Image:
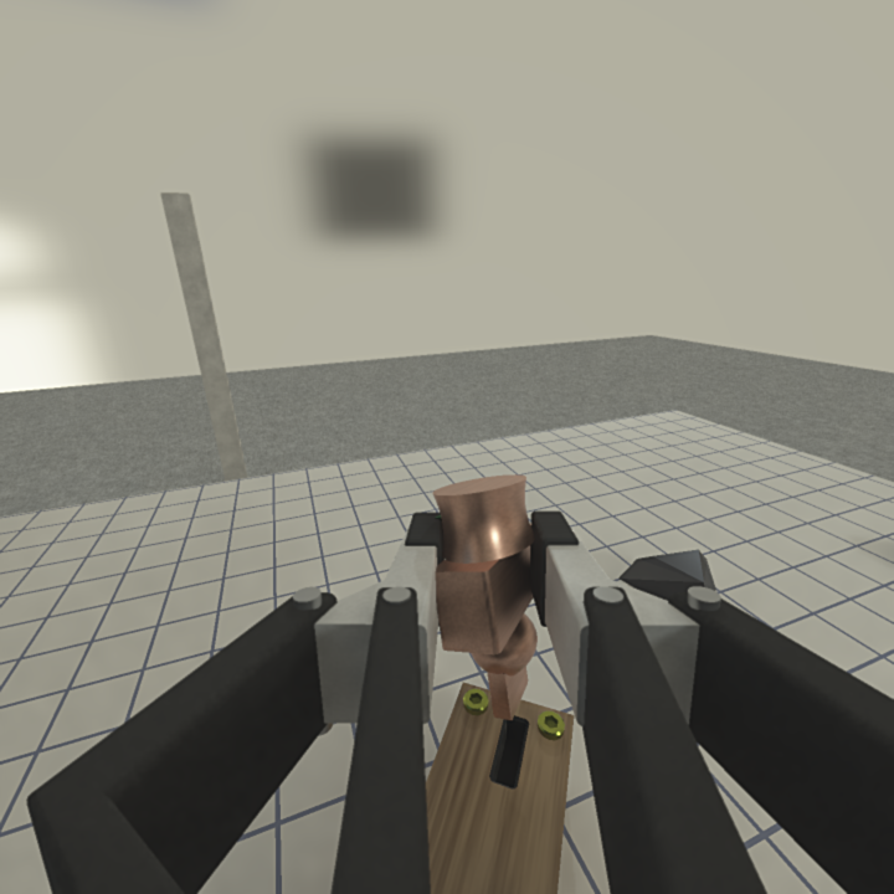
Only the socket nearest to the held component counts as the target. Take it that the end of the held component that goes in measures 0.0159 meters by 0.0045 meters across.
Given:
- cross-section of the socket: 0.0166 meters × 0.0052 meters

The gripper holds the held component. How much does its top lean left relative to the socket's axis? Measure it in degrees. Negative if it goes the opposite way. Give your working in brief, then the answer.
Tip at [512, 699]
50 mm back along its center line: [482, 500]
If it were straight, that would be at [520, 525]
The difference has a component of 42.0 px left
At about 4.45 px/mm, that's 42.0 / 4.45 = 9.4 mm
Its top leans asin(9.4 / 50) = 11° that way, so its tip points right
=> 11
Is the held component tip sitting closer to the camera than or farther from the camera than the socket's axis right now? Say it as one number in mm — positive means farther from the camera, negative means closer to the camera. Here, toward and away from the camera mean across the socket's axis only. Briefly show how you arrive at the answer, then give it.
Tip at [512, 699], socket at [510, 748]
Gap along the axis ≈ 12.6 mm
Pushed straight in, it lands at [510, 734]
Its miss has a component of 13.9 px farther from the camera
Scale that way ≈ 3.86 px/mm
Offset = 13.9 / 3.86 = 3.6 mm
=> 3.6
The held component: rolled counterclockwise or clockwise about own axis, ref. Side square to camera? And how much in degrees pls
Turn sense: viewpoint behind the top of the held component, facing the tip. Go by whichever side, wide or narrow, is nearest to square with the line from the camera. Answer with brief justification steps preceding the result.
Across its tip, its midline runs from [504, 698] to [520, 700]
Square to the camera, that would run from [503, 700] to [520, 698]
So it's rolled about 21° clockwise
=> Clockwise, 21°
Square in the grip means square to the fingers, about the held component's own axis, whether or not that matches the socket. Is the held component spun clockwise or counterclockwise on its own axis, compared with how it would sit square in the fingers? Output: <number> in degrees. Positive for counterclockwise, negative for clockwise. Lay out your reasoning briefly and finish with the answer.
Across its tip, its midline runs from [504, 698] to [520, 700]
Square in the fingers, that would run from [503, 700] to [520, 698]
So it's rolled about 22° clockwise
=> -22
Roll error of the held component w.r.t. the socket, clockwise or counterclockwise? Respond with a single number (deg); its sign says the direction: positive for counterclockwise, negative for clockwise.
-3
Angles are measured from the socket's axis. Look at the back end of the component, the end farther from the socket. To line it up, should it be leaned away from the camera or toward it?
Toward it
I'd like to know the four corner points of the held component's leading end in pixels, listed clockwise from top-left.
[512, 681], [528, 683], [512, 720], [494, 717]
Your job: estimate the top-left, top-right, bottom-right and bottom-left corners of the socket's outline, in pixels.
[507, 715], [526, 721], [514, 786], [492, 778]
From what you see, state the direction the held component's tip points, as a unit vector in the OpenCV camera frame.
[0.15, 0.99, 0.01]
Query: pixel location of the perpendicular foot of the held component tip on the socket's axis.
[512, 712]
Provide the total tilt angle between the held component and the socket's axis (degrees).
22°
